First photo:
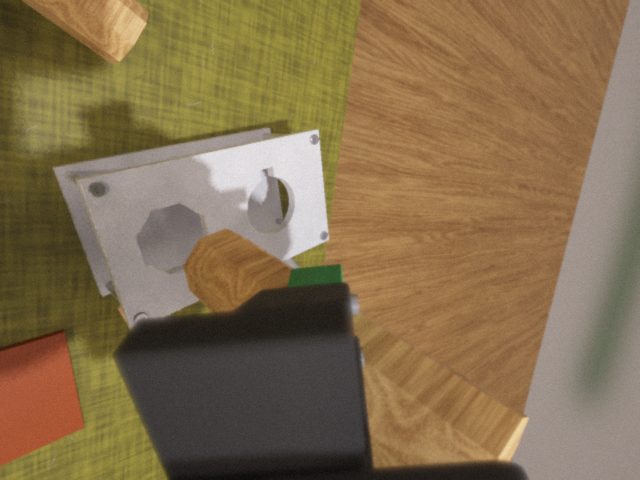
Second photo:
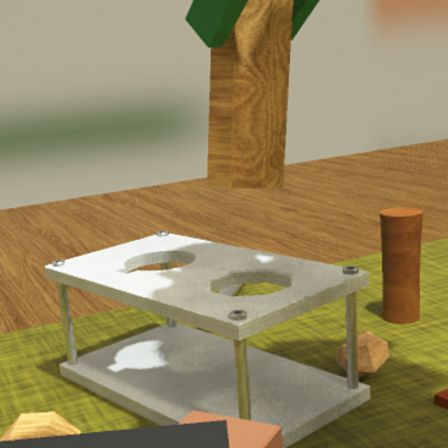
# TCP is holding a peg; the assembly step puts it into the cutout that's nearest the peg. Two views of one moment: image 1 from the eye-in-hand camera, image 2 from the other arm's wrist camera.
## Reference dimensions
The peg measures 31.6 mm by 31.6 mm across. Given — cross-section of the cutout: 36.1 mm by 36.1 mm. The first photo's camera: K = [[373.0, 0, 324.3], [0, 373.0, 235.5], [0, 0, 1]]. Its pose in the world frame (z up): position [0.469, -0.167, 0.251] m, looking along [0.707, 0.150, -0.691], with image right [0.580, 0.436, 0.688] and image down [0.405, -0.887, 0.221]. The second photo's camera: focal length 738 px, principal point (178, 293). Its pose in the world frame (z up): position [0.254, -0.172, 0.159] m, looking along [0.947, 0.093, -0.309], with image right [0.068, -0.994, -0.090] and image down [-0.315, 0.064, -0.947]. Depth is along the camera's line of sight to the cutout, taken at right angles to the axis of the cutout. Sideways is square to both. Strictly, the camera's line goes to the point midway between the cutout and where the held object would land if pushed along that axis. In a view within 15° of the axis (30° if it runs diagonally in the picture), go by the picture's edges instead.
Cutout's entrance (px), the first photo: (176, 239)
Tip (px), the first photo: (219, 263)
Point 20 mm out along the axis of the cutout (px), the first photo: (193, 248)
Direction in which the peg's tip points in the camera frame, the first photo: [-0.69, -0.35, 0.63]
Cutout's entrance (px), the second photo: (249, 281)
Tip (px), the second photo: (244, 185)
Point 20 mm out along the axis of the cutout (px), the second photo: (247, 237)
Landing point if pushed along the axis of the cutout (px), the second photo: (250, 279)
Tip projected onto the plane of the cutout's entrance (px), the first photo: (180, 242)
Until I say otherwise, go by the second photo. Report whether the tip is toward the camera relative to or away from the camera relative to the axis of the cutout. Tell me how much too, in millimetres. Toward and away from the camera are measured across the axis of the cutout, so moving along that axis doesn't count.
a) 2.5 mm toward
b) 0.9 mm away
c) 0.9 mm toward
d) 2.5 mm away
d
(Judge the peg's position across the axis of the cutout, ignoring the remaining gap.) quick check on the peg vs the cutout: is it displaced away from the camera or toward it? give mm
away from the camera, 2.5 mm
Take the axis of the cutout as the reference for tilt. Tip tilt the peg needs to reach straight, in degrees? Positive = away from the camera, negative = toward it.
+5.6°
